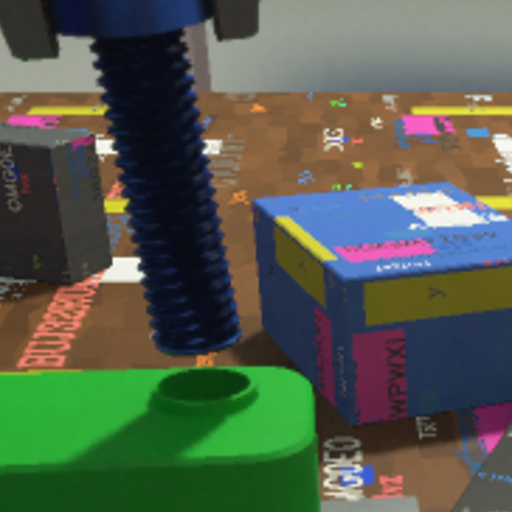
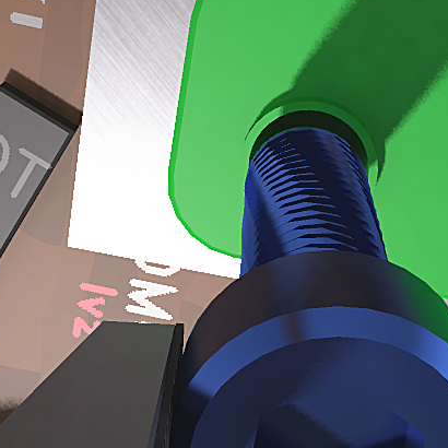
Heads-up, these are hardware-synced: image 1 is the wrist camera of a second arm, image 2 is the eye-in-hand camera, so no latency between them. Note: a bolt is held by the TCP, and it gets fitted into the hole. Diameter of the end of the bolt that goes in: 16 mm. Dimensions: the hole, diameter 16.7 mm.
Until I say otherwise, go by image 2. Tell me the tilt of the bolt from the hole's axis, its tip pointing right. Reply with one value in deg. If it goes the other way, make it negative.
-4.9
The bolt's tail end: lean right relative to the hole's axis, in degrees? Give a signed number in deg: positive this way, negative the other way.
4.9
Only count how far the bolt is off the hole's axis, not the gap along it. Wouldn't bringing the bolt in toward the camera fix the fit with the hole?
No
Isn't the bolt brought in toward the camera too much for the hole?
Yes
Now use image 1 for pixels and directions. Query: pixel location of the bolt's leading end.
(199, 341)
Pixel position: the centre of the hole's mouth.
(203, 384)
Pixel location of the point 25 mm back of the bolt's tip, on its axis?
(170, 203)
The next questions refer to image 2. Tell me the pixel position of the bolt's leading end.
(305, 182)
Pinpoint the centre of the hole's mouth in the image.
(308, 168)
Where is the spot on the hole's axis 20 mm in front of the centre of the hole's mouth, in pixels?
(300, 219)
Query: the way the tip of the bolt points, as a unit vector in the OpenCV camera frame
[-0.07, -0.36, 0.93]
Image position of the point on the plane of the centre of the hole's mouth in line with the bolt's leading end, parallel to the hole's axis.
(308, 162)
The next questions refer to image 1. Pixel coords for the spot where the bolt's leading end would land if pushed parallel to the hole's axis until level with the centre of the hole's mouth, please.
(204, 386)
